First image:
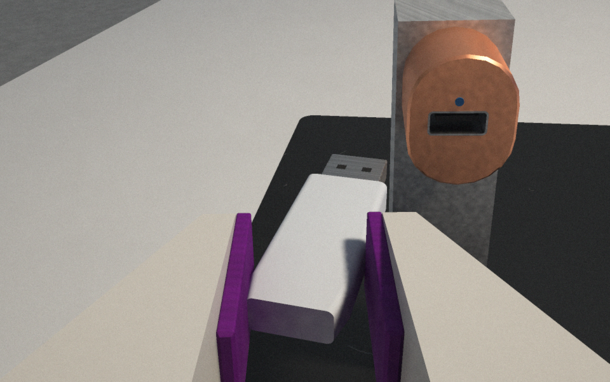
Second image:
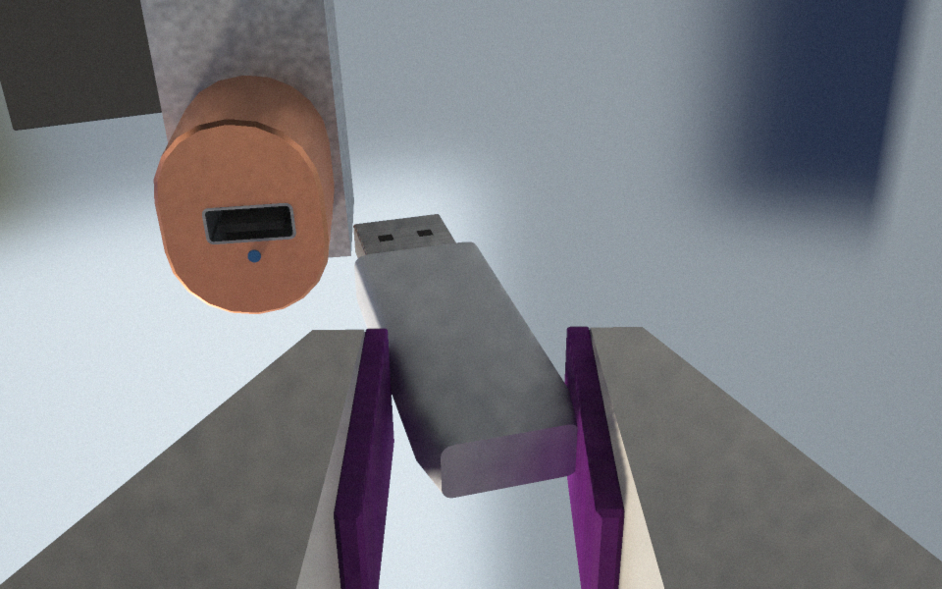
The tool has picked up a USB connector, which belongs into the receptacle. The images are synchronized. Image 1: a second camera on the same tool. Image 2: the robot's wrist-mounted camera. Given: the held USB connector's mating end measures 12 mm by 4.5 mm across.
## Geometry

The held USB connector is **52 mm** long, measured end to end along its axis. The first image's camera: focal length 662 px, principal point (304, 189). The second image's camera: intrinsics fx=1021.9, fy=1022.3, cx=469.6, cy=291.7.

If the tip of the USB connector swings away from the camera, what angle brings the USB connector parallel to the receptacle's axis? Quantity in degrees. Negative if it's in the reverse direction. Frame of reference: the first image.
-2

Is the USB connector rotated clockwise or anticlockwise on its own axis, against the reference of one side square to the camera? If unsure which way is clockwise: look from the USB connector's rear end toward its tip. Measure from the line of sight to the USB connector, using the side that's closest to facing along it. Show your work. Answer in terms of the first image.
Across its tip, its midline runs from (332, 162) to (386, 168)
Square to the camera, that would run from (333, 154) to (384, 177)
So it's rolled about 20° anticlockwise
Answer: anticlockwise

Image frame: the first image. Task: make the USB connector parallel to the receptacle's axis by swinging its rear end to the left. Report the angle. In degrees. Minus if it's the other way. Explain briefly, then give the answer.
Tip at (359, 165)
50 mm back along its center line: (293, 312)
If it were straight, that would be at (356, 320)
The difference has a component of 61.4 px to the left
At about 6.57 px/mm, that's 61.4 / 6.57 = 9.3 mm
Its rear end leans asin(9.3 / 50) = 11° that way, so its tip points to the right
Answer: -11

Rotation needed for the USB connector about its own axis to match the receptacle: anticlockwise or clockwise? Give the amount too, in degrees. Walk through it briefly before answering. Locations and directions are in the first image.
Across its tip, its midline runs from (332, 162) to (386, 168)
Matched to the receptacle, that would run from (332, 163) to (387, 168)
So it's rolled about 2° clockwise
Answer: 2 degrees anticlockwise
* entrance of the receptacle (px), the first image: (457, 123)
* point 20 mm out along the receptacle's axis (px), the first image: (469, 163)
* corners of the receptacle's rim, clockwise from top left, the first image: (430, 113), (486, 112), (484, 133), (429, 133)
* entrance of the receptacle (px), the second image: (249, 223)
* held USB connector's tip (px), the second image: (397, 233)
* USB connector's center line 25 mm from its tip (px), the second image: (441, 321)
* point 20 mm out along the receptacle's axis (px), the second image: (232, 286)
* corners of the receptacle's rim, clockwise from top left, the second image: (204, 211), (289, 205), (293, 236), (210, 241)
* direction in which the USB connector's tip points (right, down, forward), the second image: [-0.27, -0.46, 0.84]
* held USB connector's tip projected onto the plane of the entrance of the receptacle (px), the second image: (395, 192)
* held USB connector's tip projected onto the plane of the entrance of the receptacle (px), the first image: (359, 137)
